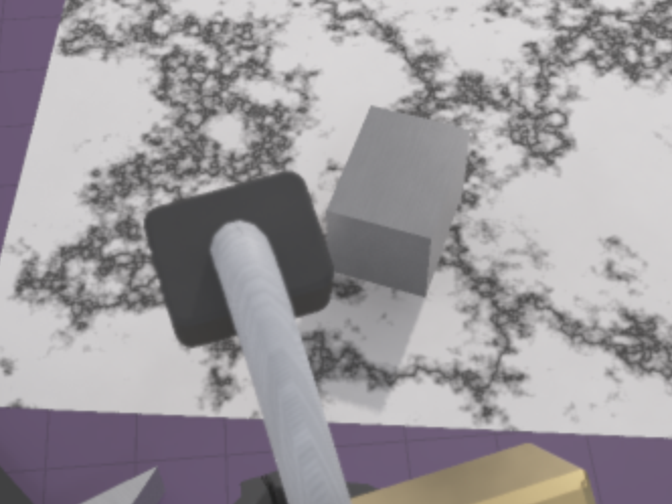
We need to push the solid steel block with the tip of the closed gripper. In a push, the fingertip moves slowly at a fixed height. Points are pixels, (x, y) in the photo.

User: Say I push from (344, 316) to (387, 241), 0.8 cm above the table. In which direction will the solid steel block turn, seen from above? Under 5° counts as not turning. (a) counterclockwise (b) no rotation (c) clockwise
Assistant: b
